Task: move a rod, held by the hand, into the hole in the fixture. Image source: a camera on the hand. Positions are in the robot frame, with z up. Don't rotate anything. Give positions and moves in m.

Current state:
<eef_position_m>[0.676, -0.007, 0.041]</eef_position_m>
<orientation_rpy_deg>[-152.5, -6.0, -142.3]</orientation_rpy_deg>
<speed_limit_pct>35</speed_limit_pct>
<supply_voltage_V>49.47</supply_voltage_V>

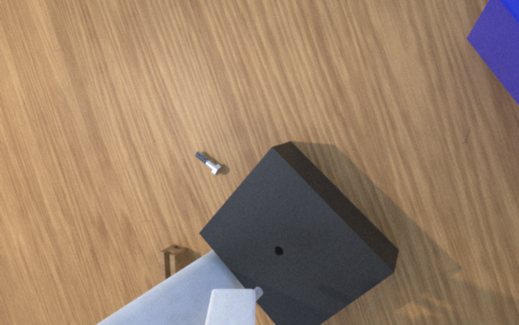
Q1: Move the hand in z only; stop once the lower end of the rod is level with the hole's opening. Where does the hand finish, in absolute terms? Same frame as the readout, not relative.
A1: [0.676, -0.007, 0.019]
